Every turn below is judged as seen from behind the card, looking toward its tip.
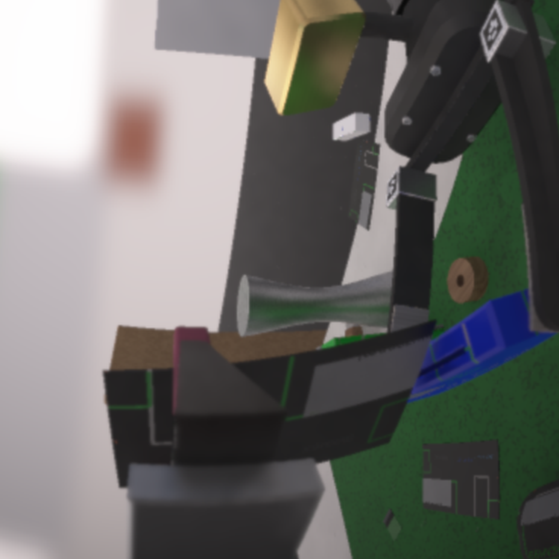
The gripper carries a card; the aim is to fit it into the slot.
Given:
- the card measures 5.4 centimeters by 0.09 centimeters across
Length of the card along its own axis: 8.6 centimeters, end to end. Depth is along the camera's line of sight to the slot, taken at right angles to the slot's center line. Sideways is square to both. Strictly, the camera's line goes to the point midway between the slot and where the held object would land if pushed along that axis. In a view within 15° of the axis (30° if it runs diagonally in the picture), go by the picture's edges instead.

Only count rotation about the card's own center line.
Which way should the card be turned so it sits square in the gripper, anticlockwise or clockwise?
Anticlockwise

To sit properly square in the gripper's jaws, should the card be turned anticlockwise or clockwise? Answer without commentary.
Anticlockwise
